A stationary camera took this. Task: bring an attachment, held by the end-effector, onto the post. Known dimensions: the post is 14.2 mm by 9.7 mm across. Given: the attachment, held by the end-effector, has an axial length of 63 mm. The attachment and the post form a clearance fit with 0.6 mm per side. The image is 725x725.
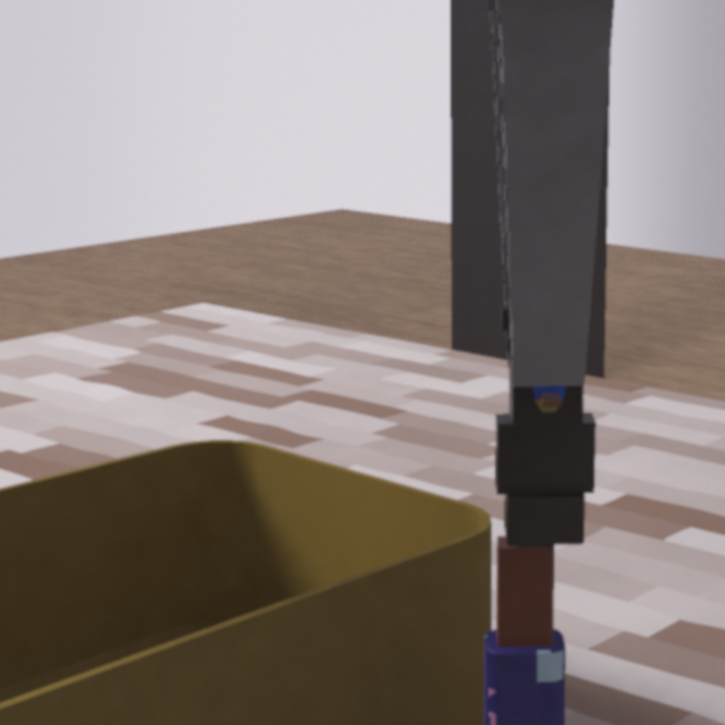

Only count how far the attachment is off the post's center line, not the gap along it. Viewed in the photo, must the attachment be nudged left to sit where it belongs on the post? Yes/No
Yes
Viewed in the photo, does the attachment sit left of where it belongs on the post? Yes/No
No
